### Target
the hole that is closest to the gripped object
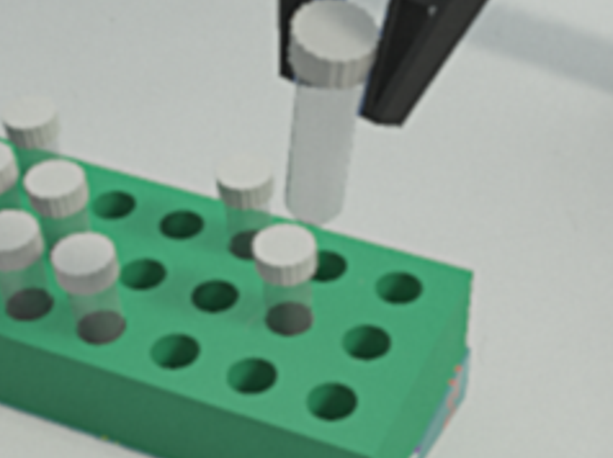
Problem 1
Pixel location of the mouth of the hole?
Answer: (331, 401)
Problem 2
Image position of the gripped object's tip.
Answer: (313, 204)
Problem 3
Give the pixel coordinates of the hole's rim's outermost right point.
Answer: (358, 400)
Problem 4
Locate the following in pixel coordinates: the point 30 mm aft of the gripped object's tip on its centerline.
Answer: (330, 74)
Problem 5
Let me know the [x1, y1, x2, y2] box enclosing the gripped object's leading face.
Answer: [286, 183, 339, 224]
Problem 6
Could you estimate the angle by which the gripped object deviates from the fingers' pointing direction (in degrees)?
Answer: 34°
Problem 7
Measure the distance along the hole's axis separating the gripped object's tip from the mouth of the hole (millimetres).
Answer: 52.9 mm
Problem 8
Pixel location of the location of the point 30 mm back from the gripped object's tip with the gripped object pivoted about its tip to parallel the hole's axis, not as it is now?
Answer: (306, 51)
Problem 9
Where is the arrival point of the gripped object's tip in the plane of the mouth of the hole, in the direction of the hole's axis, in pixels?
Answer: (322, 402)
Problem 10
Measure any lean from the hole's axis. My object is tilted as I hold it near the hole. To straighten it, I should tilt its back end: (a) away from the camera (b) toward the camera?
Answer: a
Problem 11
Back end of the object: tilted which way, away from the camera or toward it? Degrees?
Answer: Toward the camera, 10°
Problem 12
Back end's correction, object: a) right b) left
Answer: b
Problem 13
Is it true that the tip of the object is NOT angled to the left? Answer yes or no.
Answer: no
